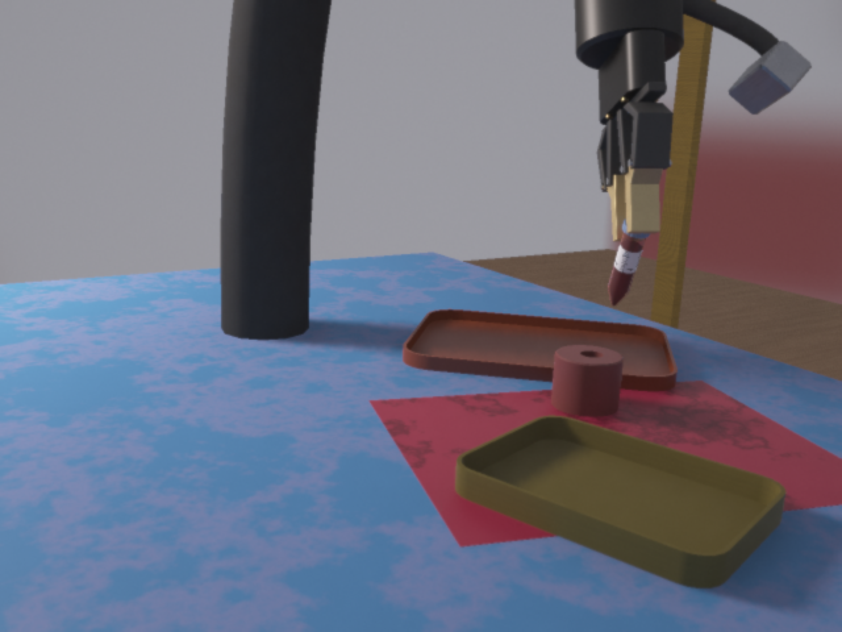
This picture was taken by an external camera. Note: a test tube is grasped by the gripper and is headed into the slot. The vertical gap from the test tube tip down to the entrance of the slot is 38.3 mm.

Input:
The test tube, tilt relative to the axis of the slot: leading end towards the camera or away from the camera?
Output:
Away

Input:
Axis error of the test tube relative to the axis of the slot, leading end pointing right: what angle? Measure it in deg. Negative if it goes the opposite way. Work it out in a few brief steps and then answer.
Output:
Leading end at (613,304)
50 mm back along its center line: (631,245)
If it were straight, that would be at (620,233)
The difference has a component of 11.7 px right
At about 1.53 px/mm, that's 11.7 / 1.53 = 7.6 mm
Its back end leans asin(7.6 / 50) = 9° that way, so its leading end points left
Answer: -9
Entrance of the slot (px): (591,354)
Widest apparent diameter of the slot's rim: 23 px
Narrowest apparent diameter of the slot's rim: 6 px
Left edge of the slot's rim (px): (580,353)
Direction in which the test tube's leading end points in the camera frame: [-0.10, 0.77, 0.63]
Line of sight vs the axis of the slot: 74°
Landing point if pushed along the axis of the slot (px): (608,357)
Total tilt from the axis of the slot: 25°
